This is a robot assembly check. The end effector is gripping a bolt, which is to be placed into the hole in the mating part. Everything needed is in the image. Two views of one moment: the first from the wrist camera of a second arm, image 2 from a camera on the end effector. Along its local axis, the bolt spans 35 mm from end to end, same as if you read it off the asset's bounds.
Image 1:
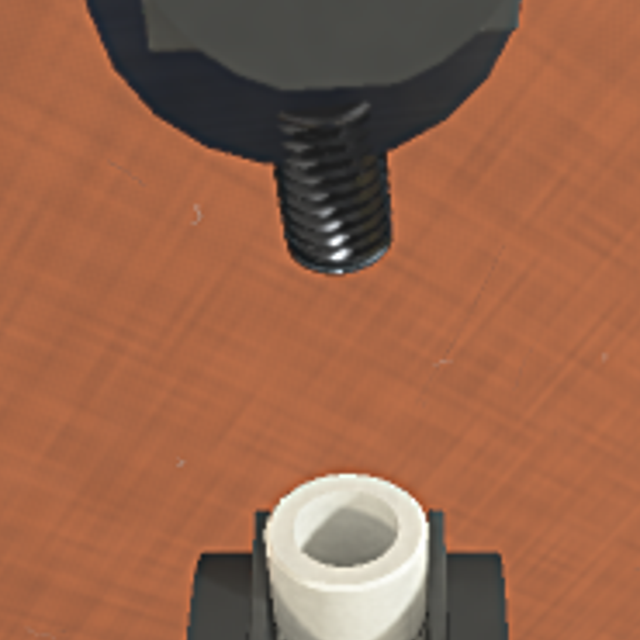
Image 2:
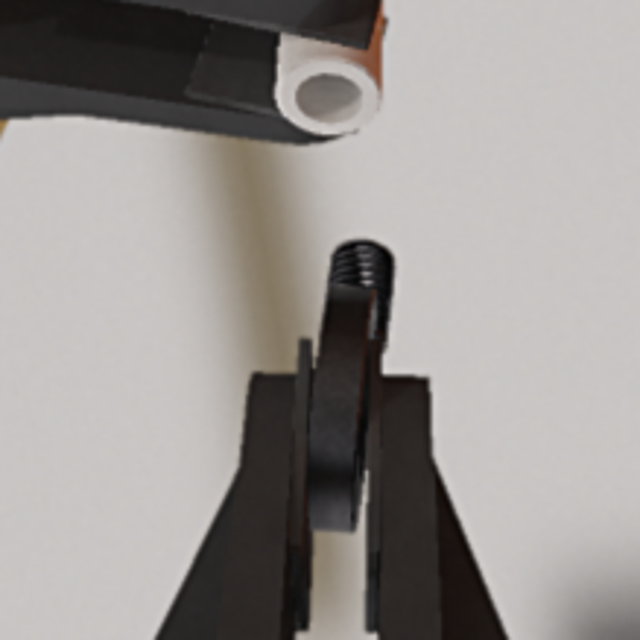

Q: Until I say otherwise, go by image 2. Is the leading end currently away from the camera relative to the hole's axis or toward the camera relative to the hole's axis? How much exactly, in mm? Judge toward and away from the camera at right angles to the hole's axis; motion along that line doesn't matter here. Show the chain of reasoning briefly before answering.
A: Image 2: leading end at (363, 259), hole at (329, 99)
Image 1: leading end at (339, 240), hole at (345, 527)
Let g be the gap along the axis, d the offset away from image 2's camera, and s the offset to the right in image 2
s ≈ 4.9 mm
In image 2 it looks 17.9 mm out along the axis: 0.71 g + 0.71 d - 0.02 s = 17.9
In image 1 it looks 0.7 mm across the axis (right is positive): 1.0 d = 0.7
Solving: g = 24.6 mm, d = 0.7 mm
Answer: away, 0.7 mm

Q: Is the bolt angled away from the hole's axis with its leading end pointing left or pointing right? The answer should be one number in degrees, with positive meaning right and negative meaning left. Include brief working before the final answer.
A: Leading end at (363, 259)
30 mm back along its center line: (335, 477)
If it were straight, that would be at (358, 487)
The difference has a component of 23.1 px left
At about 9.61 px/mm, that's 23.1 / 9.61 = 2.4 mm
Its back end leans asin(2.4 / 30) = 5° that way, so its leading end points right
Answer: +5

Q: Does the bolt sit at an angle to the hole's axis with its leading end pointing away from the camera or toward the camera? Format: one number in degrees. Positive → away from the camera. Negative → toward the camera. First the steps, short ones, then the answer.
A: If it were straight, the bolt would be seen about 52° from end-on
It's seen about 49° from end-on
Its back end leans 52 - 49 = 3° toward the camera, so its leading end points away from the camera
Answer: +3

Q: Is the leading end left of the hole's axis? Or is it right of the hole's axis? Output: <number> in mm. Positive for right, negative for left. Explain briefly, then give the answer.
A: Leading end at (363, 259), hole at (329, 99)
Gap along the axis ≈ 24.8 mm
Pushed straight in, it lands at (367, 104)
Its miss has a component of 38.6 px right
Scale that way ≈ 7.86 px/mm
Offset = 38.6 / 7.86 = 4.9 mm
Answer: +4.9
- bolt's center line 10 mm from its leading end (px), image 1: (325, 122)
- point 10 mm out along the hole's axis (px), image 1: (341, 439)
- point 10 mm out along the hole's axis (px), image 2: (326, 158)
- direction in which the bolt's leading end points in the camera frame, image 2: [0.09, -0.82, 0.56]
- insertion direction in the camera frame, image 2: [0.01, -0.86, 0.51]
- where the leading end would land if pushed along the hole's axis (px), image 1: (351, 485)
